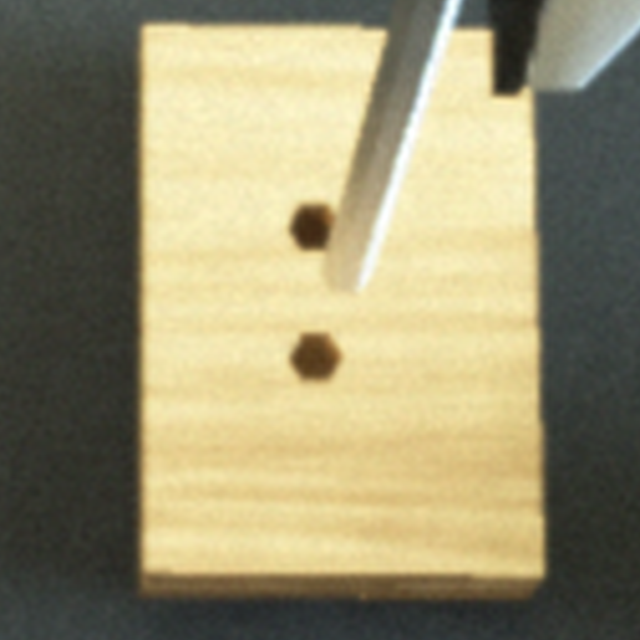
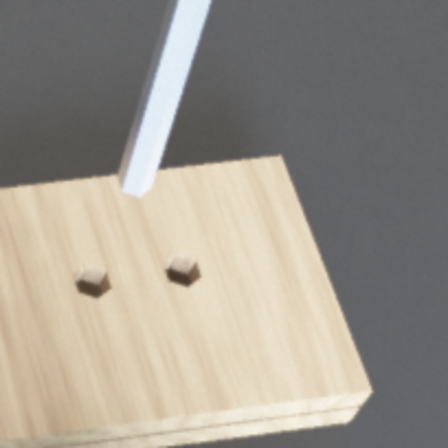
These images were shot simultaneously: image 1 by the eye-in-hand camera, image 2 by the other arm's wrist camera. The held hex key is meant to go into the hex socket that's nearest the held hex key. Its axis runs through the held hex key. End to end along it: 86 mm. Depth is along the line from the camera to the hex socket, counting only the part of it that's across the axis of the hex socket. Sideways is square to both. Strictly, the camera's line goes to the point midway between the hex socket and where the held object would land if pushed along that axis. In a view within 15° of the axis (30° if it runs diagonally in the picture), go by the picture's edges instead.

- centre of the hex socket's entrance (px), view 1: (314, 356)

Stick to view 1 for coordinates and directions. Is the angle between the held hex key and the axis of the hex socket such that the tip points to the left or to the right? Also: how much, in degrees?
0 degrees
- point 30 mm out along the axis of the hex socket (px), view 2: (166, 115)
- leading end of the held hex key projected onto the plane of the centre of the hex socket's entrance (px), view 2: (89, 282)
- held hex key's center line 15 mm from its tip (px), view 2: (162, 89)

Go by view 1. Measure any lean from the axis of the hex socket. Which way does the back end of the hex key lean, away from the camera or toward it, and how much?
Toward the camera, 4 degrees.

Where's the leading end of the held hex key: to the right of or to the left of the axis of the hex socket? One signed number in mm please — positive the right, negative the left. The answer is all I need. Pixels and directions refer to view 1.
0.2
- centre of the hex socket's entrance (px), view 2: (92, 281)
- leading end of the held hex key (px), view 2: (133, 183)
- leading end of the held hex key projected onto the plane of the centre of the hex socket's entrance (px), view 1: (316, 361)
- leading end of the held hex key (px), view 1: (344, 273)
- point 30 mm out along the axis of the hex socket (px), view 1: (361, 210)
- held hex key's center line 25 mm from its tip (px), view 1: (377, 162)
